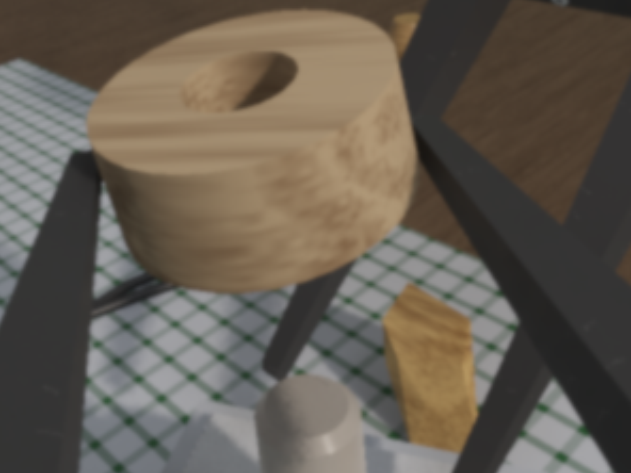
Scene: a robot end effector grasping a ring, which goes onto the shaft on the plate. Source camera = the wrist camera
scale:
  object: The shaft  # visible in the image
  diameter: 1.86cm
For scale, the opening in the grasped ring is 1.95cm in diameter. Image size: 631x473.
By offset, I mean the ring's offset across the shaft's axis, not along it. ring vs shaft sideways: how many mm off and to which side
2.7 mm, left

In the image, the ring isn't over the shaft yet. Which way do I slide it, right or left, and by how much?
Right, 2.7 mm

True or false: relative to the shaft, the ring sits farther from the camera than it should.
True

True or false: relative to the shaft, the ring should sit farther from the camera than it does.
False

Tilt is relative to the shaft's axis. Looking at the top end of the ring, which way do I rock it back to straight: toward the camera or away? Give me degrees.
Away from the camera, 5°

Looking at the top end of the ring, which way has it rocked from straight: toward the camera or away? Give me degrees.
Toward the camera, 5°

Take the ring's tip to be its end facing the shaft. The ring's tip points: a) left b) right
b
